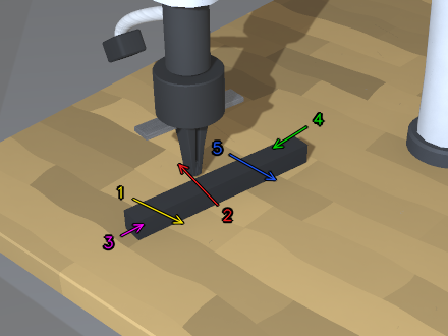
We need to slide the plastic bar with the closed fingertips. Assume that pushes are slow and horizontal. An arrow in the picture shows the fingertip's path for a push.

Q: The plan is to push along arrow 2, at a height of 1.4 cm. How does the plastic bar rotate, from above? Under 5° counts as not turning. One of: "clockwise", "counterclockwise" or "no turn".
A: clockwise
